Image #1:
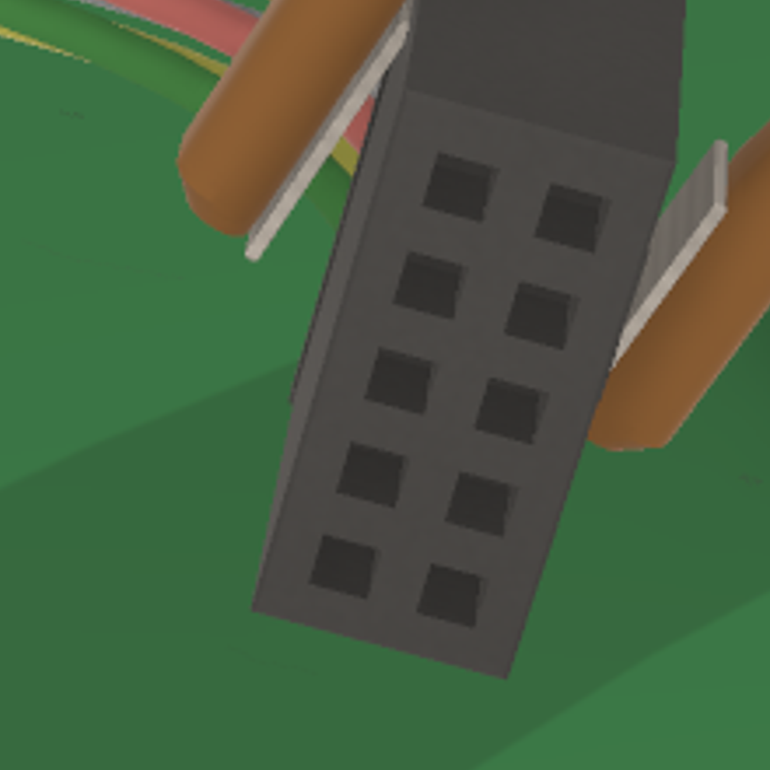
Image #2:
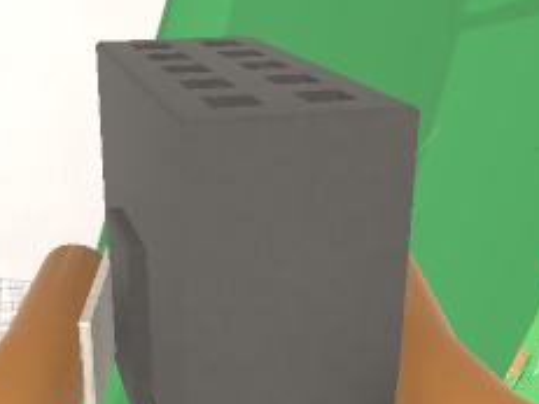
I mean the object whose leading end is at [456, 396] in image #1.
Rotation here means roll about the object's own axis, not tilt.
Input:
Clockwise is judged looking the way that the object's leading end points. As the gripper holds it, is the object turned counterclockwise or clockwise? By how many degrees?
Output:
Clockwise, 16.2 deg
